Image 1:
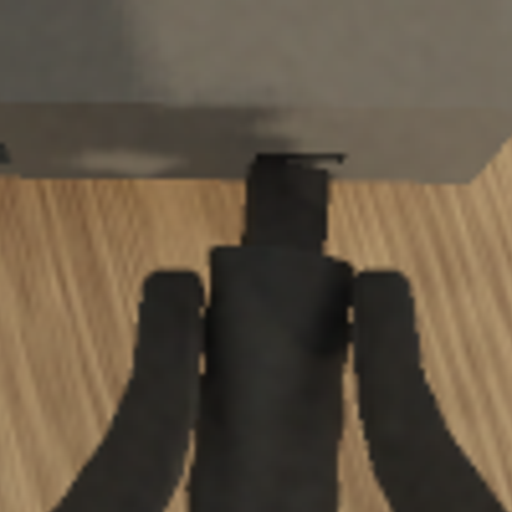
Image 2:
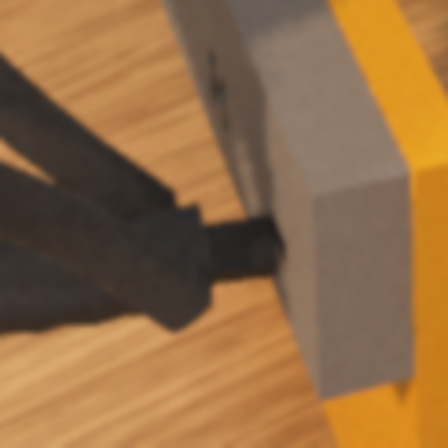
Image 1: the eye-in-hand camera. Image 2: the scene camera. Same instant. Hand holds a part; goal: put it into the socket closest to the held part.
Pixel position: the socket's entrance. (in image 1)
(299, 157)

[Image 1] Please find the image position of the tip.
(289, 167)

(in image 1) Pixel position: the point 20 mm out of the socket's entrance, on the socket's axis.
(299, 347)

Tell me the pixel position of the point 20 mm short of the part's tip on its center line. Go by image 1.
(274, 353)

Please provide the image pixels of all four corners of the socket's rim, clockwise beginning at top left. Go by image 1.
(255, 152), (346, 154), (342, 162), (253, 161)

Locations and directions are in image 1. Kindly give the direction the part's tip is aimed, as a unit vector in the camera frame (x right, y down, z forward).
[0.08, -0.93, 0.35]

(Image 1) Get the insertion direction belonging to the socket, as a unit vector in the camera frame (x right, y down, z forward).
[0.00, -0.96, 0.29]

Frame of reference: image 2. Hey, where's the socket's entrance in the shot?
(278, 236)

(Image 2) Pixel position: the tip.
(273, 245)

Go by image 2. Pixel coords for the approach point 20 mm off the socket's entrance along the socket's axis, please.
(142, 269)

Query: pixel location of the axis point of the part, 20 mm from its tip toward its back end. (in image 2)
(135, 264)

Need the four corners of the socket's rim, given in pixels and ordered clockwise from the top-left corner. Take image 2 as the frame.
(269, 203), (286, 245), (287, 269), (270, 227)

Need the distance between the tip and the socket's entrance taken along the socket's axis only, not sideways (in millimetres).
1

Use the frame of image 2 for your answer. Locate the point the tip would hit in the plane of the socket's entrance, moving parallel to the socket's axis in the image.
(277, 244)

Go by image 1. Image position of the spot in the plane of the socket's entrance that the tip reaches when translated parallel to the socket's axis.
(289, 161)

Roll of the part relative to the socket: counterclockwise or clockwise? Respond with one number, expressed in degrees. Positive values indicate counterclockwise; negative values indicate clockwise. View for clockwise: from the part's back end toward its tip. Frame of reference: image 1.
-19

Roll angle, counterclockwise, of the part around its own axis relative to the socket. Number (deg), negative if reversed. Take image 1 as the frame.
-19

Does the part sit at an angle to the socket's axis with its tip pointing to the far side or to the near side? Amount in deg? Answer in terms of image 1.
4° to the far side

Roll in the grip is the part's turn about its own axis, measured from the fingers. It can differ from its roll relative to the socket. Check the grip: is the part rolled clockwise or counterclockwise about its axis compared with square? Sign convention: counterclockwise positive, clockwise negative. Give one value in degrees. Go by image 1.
-22

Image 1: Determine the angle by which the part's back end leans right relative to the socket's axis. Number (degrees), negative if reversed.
-4

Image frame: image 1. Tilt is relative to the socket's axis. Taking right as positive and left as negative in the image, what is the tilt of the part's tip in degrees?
4°

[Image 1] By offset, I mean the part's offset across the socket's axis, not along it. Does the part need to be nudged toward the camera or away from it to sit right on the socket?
Toward it

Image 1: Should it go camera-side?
Yes.

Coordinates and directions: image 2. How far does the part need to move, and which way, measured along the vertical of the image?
1 mm toward the top

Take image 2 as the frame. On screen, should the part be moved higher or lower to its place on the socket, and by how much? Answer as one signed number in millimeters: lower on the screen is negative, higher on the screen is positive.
+1 mm

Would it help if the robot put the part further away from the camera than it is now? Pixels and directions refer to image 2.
No

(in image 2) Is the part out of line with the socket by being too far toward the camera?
No
